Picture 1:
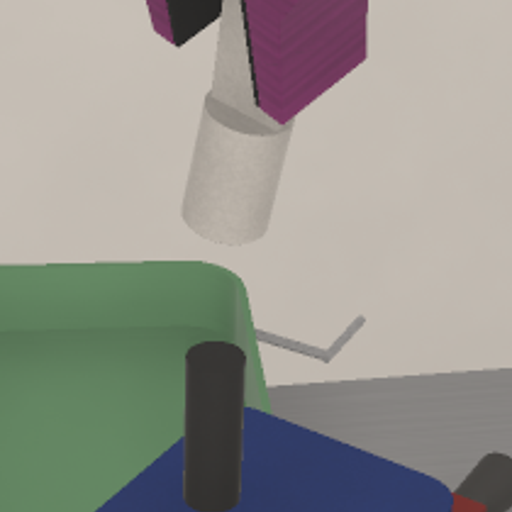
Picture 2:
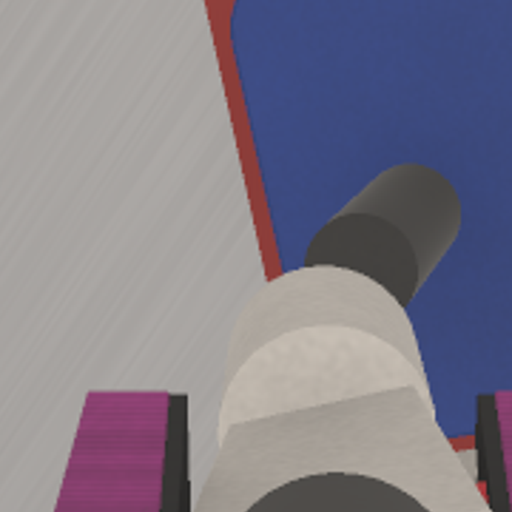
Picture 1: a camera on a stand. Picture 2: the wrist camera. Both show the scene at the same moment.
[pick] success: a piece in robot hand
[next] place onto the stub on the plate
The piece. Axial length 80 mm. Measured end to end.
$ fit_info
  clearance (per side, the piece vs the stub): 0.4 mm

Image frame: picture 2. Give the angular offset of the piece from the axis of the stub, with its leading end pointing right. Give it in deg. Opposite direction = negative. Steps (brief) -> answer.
Leading end at x=322, y=359
30 mm back along its center line: x=329, y=467
If it were straight, that would be at x=230, y=472
The difference has a component of 96.5 px right
At about 15.6 px/mm, that's 96.5 / 15.6 = 6.2 mm
Its back end leans asin(6.2 / 30) = 12° that way, so its leading end points left
Answer: -12

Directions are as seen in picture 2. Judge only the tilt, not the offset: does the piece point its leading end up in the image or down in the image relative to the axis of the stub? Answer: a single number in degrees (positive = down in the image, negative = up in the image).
1

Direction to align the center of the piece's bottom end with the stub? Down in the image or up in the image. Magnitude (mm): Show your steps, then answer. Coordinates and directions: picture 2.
Leading end at x=322, y=359, stub at x=360, y=270
Gap along the axis ≈ 28.6 mm
Pushed straight on, it lands at x=384, y=283
Its miss has a component of 11.8 px down in the image
Scale that way ≈ 10.96 px/mm
Offset = 11.8 / 10.96 = 1.1 mm
Answer: 1.1 mm up
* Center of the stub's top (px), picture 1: x=215, y=357
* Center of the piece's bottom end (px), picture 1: x=224, y=218
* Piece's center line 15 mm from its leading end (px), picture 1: x=241, y=143
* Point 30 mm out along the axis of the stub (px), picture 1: x=220, y=204
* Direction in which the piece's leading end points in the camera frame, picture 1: [-0.20, 0.77, 0.60]
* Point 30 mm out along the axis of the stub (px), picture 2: x=291, y=348
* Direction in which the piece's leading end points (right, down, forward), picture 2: [0.00, -0.10, 1.00]
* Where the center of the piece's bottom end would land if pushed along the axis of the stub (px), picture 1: x=220, y=364

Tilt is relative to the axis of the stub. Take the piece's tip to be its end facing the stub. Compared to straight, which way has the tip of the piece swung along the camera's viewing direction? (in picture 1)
Away from the camera

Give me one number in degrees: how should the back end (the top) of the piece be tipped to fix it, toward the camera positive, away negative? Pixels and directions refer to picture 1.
-8°
